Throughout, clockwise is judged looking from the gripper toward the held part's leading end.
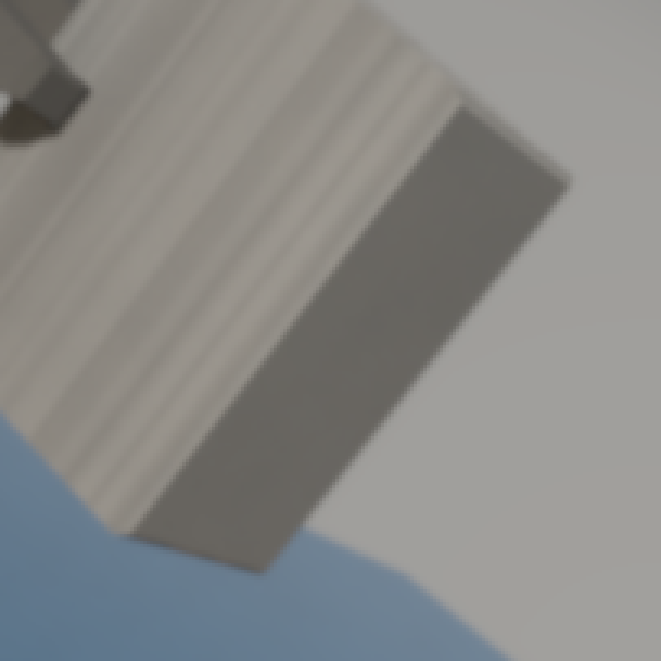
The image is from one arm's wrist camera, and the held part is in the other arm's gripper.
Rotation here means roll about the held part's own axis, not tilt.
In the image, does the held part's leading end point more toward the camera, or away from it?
toward
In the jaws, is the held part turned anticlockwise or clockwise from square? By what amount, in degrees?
clockwise, 5 deg
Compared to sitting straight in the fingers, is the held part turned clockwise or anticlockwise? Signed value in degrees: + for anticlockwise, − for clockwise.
-5
